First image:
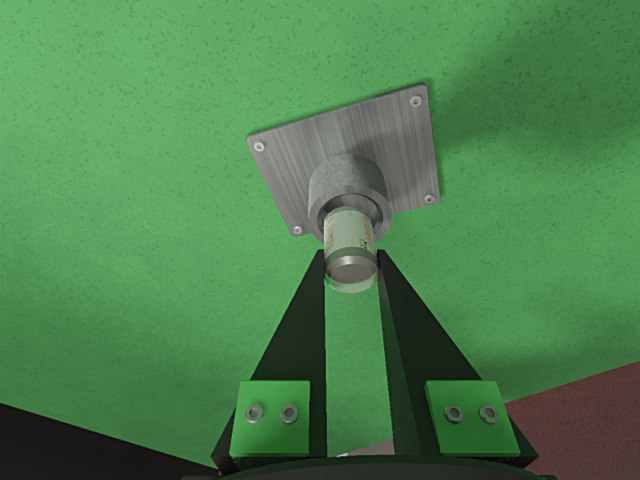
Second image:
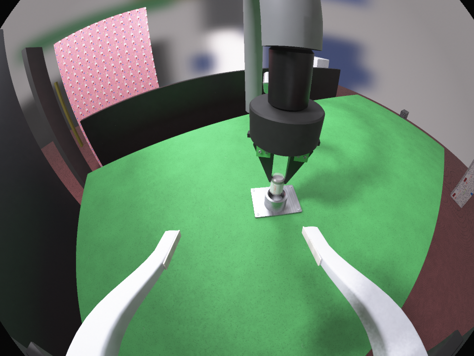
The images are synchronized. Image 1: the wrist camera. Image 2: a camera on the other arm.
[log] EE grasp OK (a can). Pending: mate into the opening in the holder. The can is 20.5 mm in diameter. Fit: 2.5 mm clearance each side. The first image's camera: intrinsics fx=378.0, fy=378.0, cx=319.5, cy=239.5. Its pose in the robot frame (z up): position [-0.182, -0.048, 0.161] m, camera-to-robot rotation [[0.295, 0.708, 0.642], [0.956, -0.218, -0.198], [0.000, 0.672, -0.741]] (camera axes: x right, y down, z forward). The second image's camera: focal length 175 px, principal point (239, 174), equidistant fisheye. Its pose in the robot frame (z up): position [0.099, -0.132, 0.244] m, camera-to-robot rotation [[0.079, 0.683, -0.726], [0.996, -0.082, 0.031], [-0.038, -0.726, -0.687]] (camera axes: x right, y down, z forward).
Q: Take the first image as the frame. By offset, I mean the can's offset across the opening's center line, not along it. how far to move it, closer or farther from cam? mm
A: farther, 2 mm

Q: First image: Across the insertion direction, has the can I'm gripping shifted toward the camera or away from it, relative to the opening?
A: It has shifted toward the camera.

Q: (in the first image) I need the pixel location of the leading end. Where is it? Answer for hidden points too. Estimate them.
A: (347, 221)

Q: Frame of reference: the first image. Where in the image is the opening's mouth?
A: (349, 220)

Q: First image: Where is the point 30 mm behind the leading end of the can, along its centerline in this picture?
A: (351, 272)

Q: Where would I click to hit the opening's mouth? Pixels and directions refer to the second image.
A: (276, 193)

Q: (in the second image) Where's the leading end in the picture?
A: (276, 191)

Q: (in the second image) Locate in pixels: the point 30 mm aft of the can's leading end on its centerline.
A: (278, 178)

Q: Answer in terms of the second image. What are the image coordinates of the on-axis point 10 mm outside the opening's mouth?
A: (277, 189)

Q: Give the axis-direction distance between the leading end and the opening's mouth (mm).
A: 3 mm

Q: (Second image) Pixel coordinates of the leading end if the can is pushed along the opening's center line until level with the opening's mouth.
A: (275, 192)

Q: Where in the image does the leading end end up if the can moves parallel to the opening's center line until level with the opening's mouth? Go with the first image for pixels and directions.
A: (346, 217)
